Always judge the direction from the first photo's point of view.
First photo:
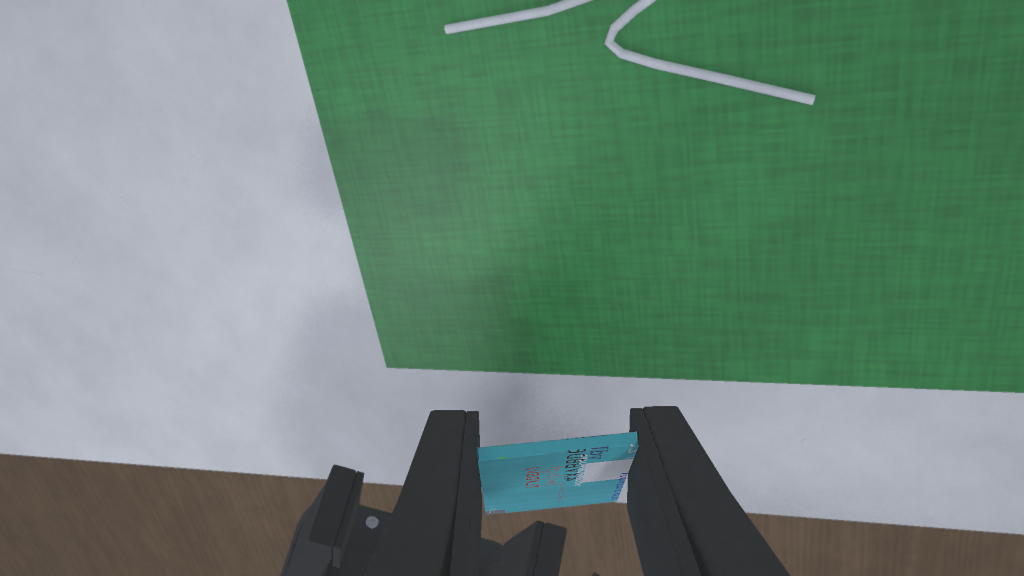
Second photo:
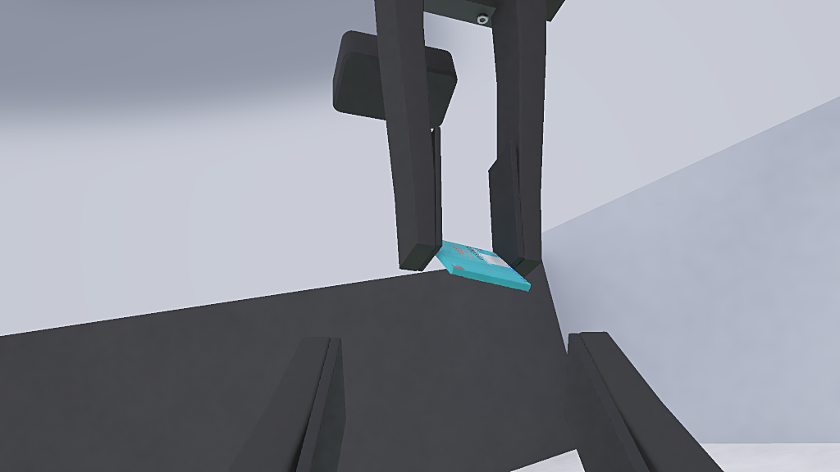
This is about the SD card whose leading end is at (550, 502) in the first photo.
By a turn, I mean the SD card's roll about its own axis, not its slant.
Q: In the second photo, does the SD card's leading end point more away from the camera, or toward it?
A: Toward
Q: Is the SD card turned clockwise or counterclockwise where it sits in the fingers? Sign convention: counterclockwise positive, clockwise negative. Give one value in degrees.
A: 5
